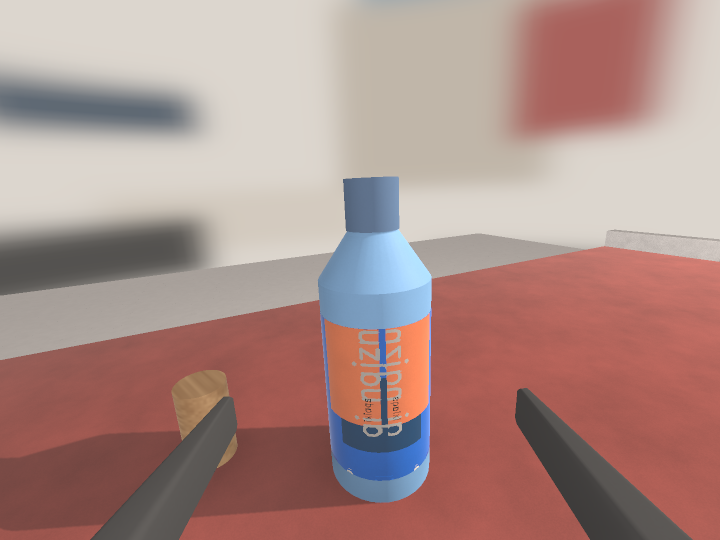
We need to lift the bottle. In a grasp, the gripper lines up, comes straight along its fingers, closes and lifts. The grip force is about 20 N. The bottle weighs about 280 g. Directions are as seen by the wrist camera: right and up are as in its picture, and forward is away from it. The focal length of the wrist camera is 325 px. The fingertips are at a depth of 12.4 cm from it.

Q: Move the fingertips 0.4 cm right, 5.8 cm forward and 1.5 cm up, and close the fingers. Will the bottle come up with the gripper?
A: Yes.

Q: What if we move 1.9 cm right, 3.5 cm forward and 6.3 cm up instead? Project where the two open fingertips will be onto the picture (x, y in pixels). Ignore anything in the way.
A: [300, 252] and [520, 244]

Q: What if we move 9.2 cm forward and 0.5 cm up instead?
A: [288, 344] and [448, 339]

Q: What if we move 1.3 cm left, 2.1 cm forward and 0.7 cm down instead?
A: [223, 408] and [463, 401]

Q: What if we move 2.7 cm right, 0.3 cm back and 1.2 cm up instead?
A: [304, 382] and [594, 374]
